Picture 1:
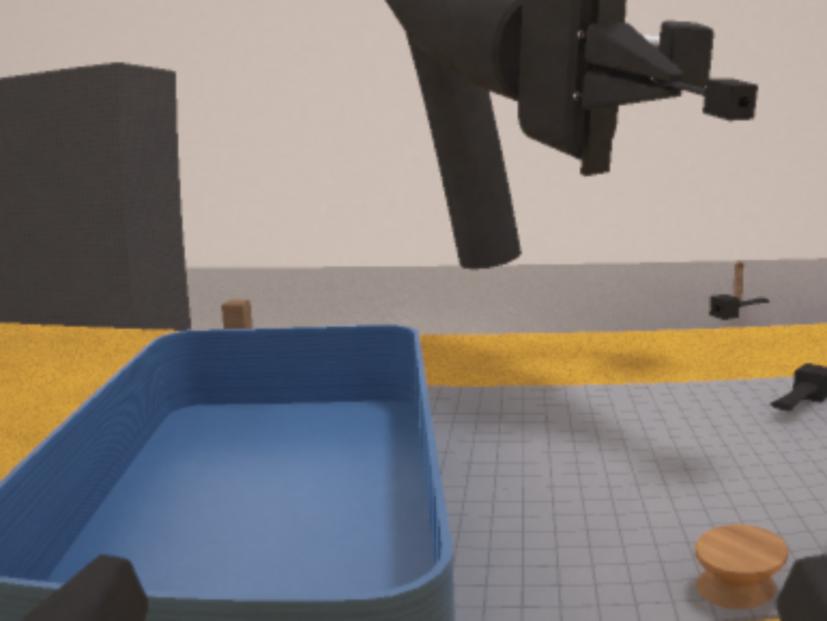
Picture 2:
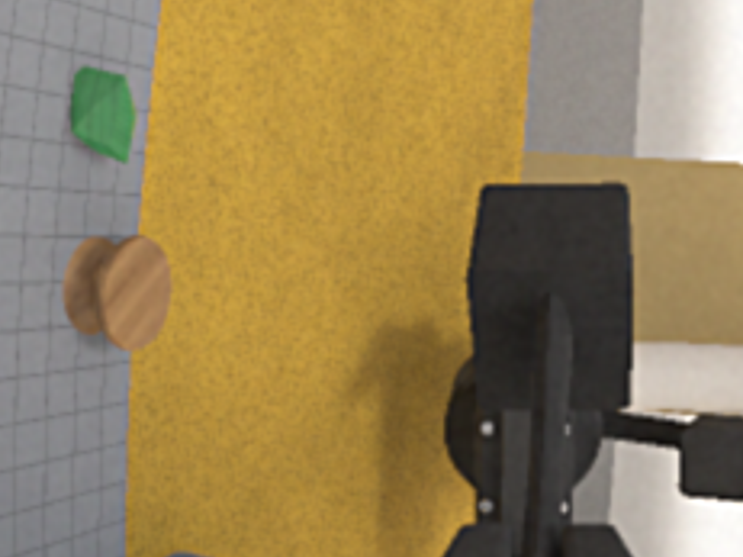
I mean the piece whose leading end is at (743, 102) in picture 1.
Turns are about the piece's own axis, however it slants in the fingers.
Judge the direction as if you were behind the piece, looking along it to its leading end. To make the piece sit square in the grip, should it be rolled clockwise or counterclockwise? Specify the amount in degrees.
2.1° clockwise

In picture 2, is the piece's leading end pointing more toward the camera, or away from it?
Away
